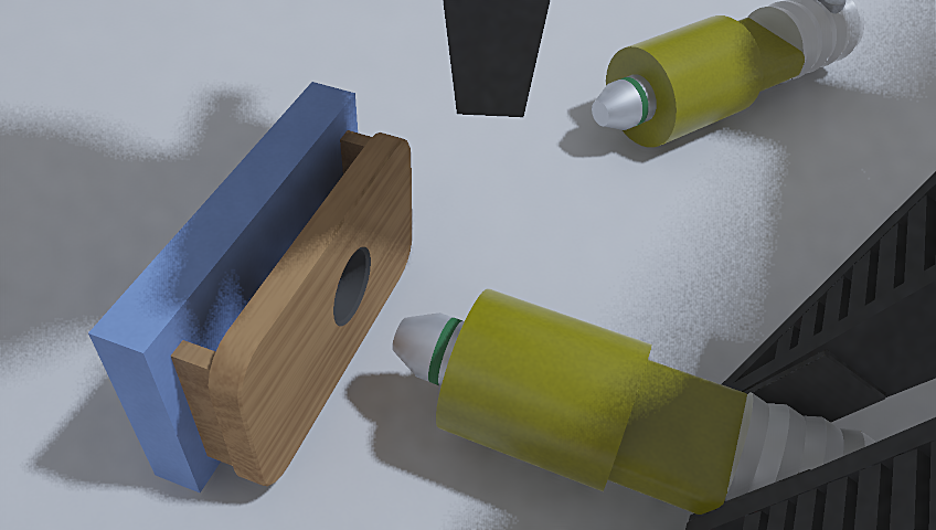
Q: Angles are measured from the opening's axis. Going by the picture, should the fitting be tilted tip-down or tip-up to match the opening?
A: tip-down

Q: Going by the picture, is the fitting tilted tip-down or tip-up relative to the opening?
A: tip-up

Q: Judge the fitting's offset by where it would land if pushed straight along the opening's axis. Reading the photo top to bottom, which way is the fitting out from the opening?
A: Toward the bottom

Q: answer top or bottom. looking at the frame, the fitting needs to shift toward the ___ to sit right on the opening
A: top
